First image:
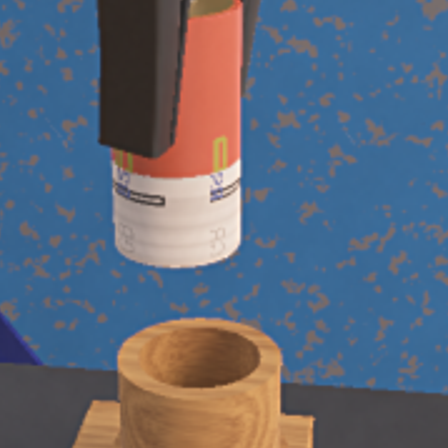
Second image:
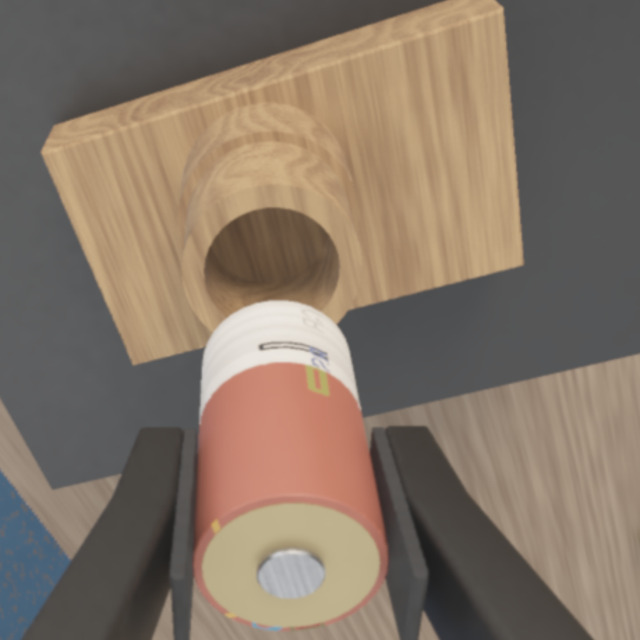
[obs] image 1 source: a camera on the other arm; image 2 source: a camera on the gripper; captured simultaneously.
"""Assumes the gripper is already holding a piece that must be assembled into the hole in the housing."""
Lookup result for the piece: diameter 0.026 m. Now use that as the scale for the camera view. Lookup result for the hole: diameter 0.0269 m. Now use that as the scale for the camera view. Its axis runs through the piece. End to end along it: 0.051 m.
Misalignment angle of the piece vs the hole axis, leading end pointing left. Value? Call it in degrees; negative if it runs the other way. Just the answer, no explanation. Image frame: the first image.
0
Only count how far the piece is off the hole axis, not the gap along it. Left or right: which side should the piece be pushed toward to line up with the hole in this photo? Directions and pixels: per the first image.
right
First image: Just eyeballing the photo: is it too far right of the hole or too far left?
It's too far left.
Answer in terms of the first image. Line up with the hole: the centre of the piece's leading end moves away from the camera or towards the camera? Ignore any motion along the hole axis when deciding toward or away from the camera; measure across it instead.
Towards
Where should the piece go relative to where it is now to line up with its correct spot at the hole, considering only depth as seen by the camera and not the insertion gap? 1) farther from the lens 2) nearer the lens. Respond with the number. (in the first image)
2
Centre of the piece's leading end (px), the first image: (177, 242)
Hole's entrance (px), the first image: (199, 356)
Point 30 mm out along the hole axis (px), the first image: (197, 230)
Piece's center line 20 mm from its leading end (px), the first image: (175, 151)
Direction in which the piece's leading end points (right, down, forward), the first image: [0.02, 0.88, 0.47]
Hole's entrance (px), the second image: (271, 273)
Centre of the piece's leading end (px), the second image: (276, 365)
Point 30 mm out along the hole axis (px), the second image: (277, 353)
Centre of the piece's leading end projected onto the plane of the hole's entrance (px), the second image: (271, 294)
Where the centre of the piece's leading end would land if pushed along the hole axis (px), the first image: (179, 352)
